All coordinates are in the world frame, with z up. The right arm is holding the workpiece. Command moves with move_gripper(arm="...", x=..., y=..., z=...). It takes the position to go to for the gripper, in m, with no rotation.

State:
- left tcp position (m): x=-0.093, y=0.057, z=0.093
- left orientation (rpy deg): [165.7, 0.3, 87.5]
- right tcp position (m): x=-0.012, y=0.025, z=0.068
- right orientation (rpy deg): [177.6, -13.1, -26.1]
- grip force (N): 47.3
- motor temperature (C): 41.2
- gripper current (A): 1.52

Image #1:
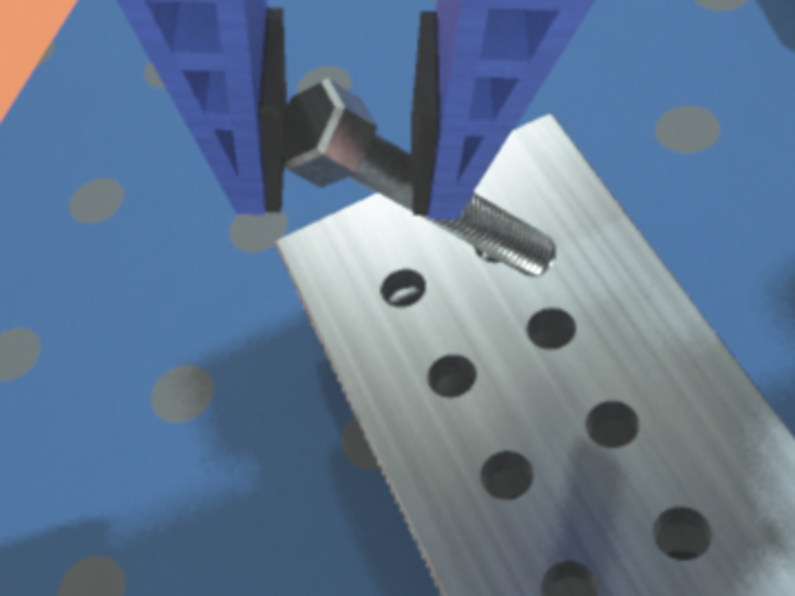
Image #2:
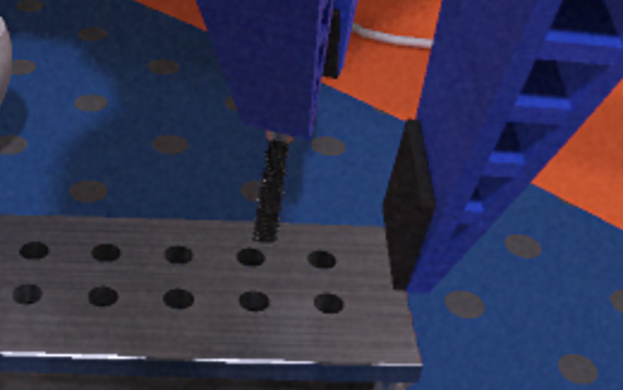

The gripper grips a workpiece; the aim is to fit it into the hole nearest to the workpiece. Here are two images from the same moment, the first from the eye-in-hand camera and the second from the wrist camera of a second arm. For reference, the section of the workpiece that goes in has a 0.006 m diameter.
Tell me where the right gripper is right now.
x=-0.012, y=0.025, z=0.068
